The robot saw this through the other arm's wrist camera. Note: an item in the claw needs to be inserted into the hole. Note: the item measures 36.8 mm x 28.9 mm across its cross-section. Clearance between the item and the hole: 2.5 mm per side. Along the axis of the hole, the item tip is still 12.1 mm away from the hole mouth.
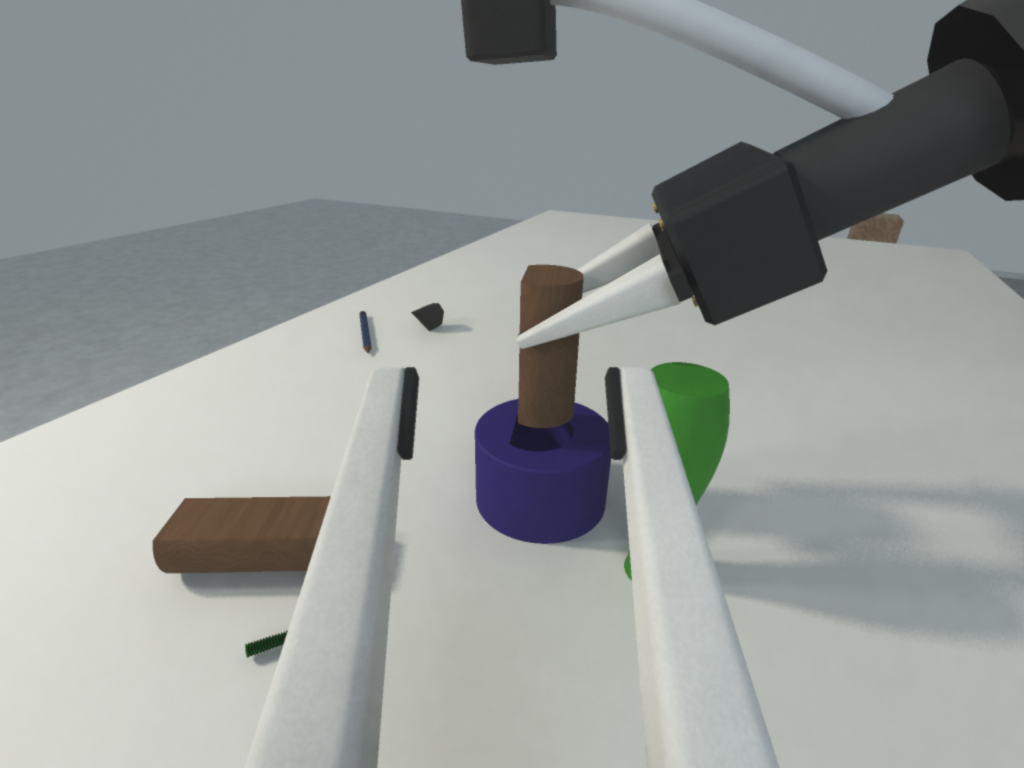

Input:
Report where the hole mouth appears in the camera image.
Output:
(536, 430)
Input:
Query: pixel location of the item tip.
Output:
(540, 410)
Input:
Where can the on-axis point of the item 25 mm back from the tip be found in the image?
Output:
(542, 369)
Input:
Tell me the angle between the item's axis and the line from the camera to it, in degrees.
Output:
59.9
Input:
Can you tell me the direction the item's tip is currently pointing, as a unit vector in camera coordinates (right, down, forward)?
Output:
[-0.01, 0.89, 0.46]
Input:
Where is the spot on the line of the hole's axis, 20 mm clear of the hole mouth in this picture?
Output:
(537, 399)
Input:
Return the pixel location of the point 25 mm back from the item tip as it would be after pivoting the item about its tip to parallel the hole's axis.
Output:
(542, 369)
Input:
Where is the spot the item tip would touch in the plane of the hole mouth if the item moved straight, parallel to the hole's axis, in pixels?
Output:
(539, 428)
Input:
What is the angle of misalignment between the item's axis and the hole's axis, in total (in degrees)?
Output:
0.4
